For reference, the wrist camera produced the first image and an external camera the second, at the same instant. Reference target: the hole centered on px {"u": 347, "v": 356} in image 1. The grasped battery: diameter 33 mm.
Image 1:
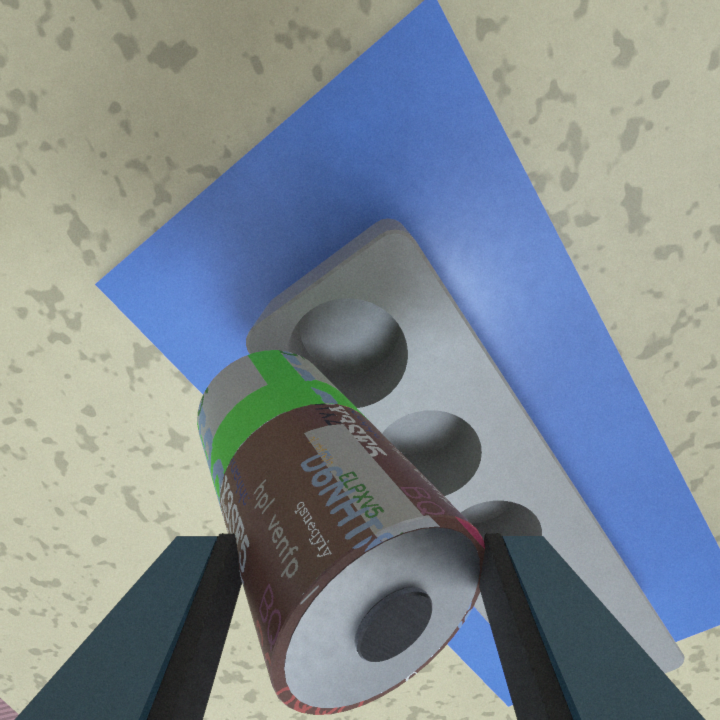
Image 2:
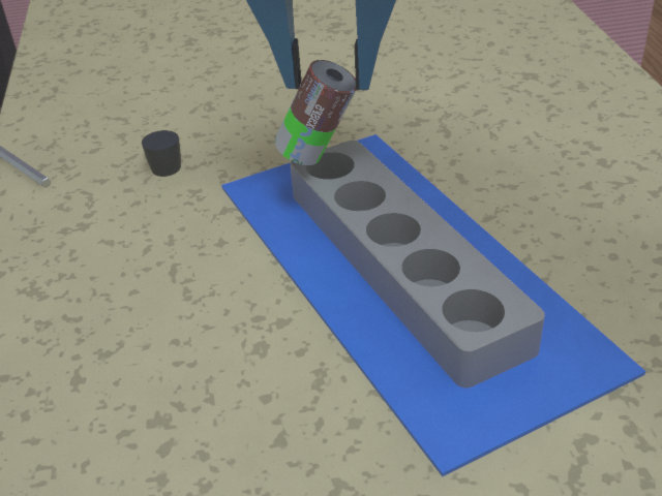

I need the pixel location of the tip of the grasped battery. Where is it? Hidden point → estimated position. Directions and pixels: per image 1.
(266, 411)
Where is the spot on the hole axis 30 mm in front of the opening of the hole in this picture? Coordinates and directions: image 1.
(344, 411)
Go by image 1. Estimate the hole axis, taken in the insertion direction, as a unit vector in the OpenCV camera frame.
[0.00, -0.40, 0.92]
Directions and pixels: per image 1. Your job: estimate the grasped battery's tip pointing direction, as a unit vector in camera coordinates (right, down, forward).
[-0.45, -0.36, 0.82]
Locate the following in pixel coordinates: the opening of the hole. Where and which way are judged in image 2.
(329, 165)
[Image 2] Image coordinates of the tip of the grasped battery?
(297, 148)
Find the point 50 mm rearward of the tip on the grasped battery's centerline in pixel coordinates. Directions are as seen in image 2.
(327, 89)
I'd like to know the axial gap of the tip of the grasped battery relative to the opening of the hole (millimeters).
17.4 mm
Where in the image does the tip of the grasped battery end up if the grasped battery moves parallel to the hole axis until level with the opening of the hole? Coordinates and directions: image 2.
(299, 170)
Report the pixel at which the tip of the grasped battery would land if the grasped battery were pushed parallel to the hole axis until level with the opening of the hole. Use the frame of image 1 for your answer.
(278, 380)
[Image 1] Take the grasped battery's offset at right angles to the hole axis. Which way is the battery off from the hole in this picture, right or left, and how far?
Left, 17.4 mm
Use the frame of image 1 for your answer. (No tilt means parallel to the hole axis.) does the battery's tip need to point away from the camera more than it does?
no
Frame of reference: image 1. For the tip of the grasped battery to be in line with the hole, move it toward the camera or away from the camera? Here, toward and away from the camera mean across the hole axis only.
toward
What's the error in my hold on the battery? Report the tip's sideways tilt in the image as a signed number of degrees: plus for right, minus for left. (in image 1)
-25.9°
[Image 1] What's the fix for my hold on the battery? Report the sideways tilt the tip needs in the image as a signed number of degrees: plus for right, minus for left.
25.9°
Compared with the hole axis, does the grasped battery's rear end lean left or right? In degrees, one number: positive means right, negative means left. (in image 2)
26.3
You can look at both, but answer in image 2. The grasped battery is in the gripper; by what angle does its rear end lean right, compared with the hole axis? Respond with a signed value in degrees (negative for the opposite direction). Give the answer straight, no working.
26.3
